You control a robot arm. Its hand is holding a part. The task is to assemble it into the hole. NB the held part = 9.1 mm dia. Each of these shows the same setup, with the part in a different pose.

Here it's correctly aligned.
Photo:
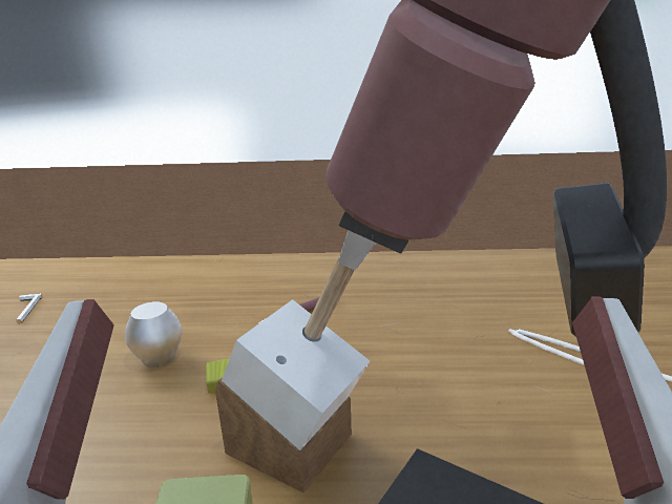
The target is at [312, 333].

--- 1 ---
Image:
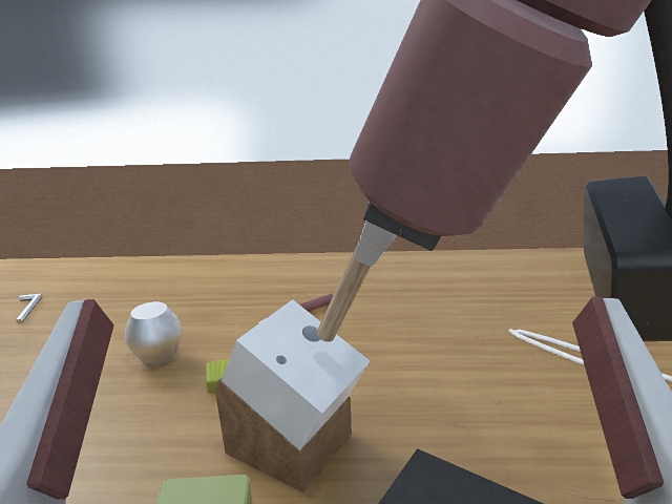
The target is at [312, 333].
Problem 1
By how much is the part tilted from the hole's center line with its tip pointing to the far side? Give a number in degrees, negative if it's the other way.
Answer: -0.5
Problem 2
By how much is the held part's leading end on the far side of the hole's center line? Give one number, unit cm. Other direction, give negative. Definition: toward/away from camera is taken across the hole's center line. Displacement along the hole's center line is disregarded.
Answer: -1.09
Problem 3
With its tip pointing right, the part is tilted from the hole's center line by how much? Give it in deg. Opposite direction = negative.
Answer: 1.1
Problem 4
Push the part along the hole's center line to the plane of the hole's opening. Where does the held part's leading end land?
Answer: [315, 353]
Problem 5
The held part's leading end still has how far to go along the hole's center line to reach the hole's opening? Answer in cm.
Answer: 1.32 cm

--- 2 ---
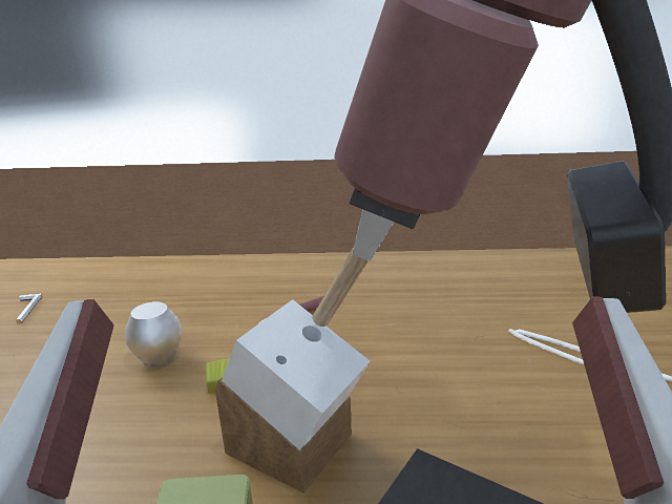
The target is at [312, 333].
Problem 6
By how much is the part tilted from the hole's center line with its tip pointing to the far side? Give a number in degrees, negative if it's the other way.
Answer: 1.8
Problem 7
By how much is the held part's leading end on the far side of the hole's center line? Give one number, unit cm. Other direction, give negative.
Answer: 0.49
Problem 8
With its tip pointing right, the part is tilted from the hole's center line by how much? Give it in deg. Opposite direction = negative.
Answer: -3.8
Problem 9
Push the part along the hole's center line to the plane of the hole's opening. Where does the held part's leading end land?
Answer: [316, 328]
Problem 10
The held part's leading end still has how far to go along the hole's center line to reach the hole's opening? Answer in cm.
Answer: 0.57 cm

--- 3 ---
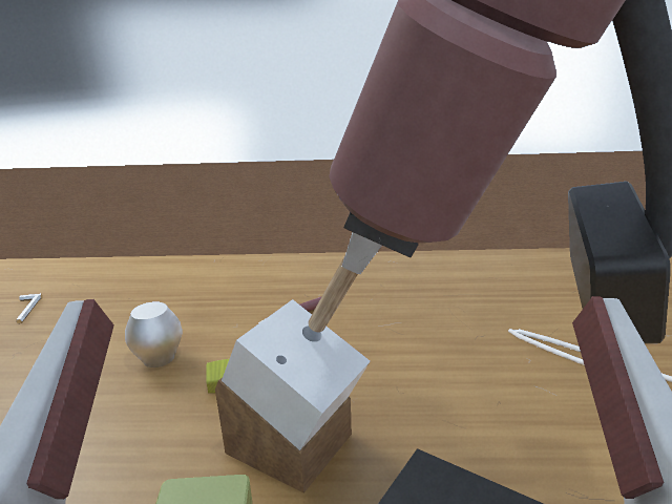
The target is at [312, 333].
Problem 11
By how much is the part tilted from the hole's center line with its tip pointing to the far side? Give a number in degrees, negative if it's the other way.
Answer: 8.5
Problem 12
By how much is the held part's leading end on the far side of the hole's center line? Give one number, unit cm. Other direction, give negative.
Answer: -0.07
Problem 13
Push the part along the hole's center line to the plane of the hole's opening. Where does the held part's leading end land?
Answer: [311, 334]
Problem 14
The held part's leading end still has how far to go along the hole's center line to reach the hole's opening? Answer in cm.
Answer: 0.70 cm
